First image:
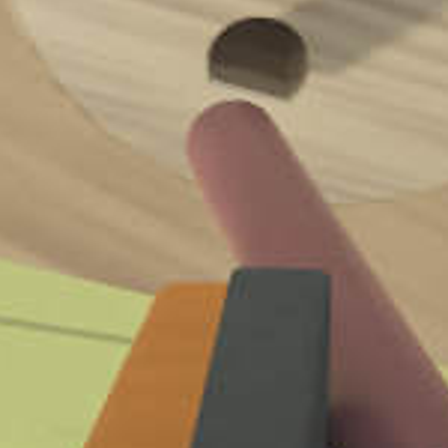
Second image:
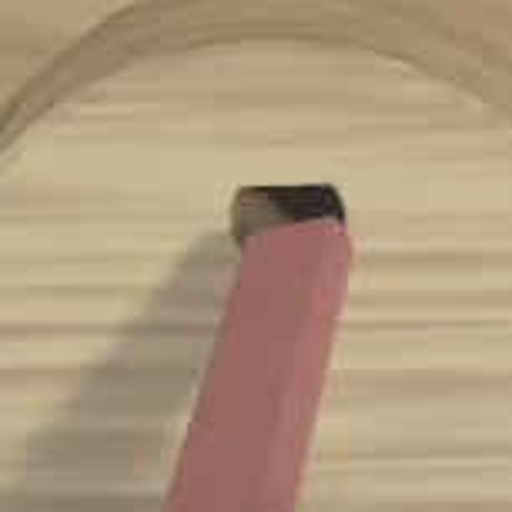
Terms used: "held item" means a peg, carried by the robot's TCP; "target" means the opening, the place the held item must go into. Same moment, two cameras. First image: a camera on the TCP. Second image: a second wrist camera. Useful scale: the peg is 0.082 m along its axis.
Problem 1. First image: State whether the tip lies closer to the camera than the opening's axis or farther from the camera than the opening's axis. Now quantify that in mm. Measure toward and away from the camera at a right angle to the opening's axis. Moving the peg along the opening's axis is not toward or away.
Farther, 1.9 mm

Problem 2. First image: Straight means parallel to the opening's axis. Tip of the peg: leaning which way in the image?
Left

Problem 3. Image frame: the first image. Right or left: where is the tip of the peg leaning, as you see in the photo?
left

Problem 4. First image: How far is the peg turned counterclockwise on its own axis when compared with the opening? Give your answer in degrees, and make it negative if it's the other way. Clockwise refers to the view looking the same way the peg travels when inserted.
16

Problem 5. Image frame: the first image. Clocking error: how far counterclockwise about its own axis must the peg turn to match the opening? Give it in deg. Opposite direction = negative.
-16

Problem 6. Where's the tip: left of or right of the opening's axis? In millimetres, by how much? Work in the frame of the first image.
Left, 2.0 mm

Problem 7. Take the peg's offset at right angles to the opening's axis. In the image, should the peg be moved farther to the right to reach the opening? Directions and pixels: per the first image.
Yes

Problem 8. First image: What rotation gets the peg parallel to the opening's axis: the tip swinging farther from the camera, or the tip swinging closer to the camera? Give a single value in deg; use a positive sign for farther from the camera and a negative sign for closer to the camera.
-12

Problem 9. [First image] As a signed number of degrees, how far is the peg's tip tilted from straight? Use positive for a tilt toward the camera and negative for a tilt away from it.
-12°

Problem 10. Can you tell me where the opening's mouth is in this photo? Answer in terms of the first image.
(258, 64)

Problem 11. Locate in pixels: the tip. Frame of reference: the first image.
(231, 143)

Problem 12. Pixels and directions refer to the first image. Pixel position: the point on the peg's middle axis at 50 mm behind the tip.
(335, 328)

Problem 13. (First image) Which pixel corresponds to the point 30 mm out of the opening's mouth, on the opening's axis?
(248, 204)

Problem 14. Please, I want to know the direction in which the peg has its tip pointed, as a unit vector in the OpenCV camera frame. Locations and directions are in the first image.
[-0.30, -0.18, 0.94]

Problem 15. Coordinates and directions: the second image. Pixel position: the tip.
(300, 247)

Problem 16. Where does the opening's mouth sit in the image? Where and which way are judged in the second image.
(287, 221)

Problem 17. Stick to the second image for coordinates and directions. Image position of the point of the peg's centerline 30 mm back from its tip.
(242, 464)

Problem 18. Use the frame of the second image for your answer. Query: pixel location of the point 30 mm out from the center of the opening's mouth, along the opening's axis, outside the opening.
(277, 336)

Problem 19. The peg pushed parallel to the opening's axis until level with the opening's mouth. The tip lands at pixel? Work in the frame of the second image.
(303, 196)

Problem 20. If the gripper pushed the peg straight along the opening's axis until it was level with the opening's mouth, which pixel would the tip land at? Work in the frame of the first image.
(237, 79)

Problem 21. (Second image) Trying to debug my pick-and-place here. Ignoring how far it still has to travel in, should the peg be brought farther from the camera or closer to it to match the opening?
Farther

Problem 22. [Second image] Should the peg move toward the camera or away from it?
away

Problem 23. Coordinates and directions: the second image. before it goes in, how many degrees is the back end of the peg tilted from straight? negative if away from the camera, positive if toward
-15°

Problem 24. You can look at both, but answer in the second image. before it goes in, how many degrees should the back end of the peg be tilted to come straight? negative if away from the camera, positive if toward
+15°
